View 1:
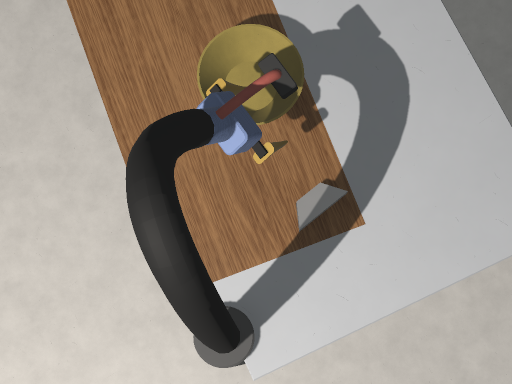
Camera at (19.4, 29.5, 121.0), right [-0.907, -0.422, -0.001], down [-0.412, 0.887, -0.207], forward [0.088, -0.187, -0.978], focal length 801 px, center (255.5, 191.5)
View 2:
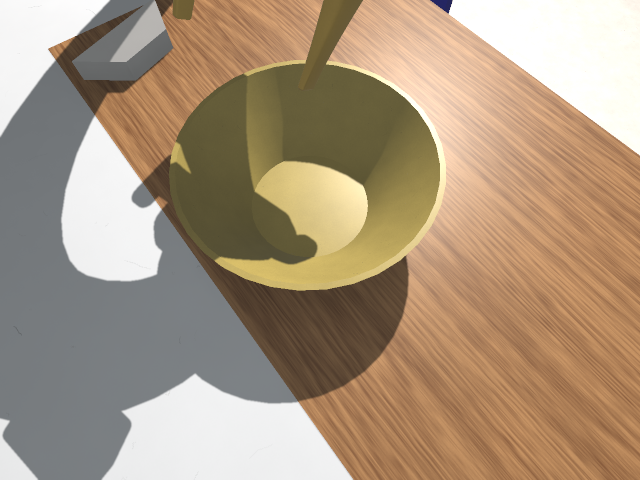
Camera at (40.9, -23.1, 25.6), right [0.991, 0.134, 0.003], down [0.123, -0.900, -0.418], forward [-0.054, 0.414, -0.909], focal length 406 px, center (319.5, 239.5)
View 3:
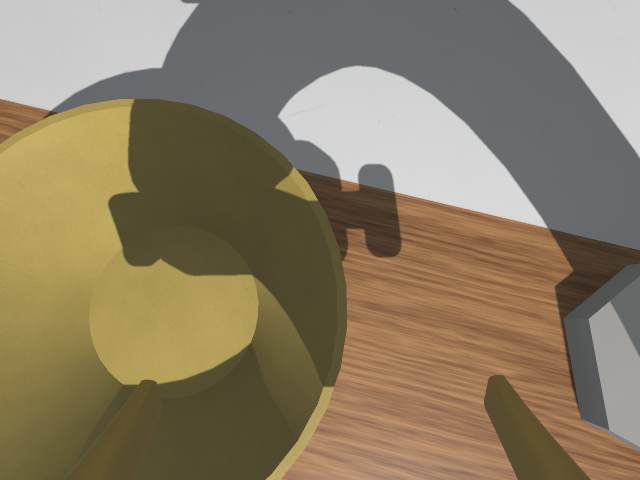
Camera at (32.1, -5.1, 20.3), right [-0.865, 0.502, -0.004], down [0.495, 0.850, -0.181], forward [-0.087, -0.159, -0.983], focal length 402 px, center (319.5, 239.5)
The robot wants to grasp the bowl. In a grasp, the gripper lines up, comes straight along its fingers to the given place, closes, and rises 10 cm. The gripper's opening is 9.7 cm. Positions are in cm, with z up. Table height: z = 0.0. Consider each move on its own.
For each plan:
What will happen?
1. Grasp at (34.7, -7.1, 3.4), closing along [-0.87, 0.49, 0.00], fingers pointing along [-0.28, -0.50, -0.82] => It swings in the fingers, since they grip too far from its center of mass.
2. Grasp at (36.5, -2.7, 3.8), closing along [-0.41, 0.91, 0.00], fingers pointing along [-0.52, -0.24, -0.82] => It swings in the fingers, since they grip too far from its center of mass.
